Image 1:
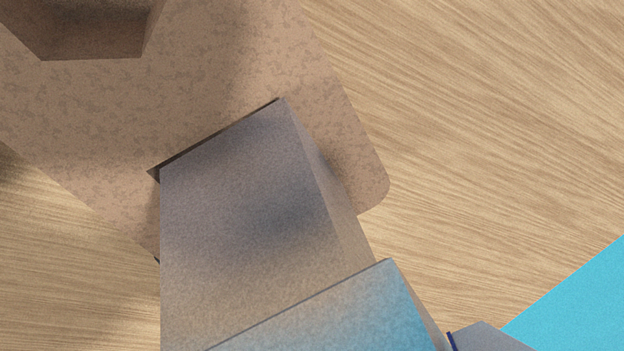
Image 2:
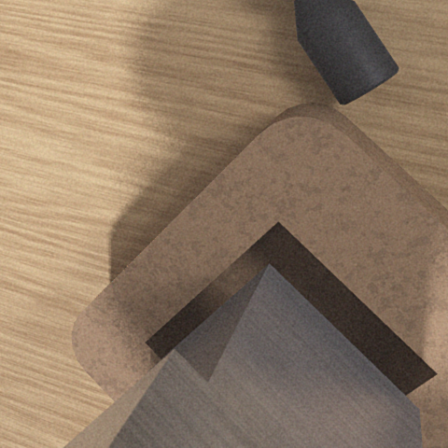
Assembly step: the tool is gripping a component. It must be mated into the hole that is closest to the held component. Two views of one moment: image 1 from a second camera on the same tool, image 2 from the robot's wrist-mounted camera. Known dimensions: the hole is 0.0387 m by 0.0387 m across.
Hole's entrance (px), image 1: (248, 182)
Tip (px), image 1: (258, 177)
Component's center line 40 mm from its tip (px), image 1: (289, 303)
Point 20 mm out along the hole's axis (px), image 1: (257, 235)
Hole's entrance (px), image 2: (279, 357)
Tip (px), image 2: (271, 389)
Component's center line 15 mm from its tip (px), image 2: (257, 432)
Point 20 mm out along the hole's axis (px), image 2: (266, 411)
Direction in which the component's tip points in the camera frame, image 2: [0.40, -0.23, 0.89]
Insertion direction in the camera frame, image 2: [0.37, -0.23, 0.90]
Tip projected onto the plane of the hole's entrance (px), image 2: (273, 380)
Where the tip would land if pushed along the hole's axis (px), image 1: (256, 169)

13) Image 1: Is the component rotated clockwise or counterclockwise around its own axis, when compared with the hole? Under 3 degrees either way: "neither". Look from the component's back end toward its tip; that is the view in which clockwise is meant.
neither

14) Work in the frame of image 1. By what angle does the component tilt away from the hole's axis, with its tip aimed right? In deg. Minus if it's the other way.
-2

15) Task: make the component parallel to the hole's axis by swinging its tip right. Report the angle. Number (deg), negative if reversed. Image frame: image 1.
2

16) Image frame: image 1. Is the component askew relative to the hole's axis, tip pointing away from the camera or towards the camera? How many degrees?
Towards, 1 degree

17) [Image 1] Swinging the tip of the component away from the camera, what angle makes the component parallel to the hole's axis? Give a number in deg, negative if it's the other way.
1

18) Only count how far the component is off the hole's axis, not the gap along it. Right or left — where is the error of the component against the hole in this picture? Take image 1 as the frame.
Right

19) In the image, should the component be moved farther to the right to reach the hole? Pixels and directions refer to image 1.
No

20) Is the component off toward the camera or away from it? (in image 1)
toward

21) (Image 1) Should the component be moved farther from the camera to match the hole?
Yes

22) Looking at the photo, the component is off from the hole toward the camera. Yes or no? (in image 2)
No

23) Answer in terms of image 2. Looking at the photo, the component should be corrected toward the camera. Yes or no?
Yes
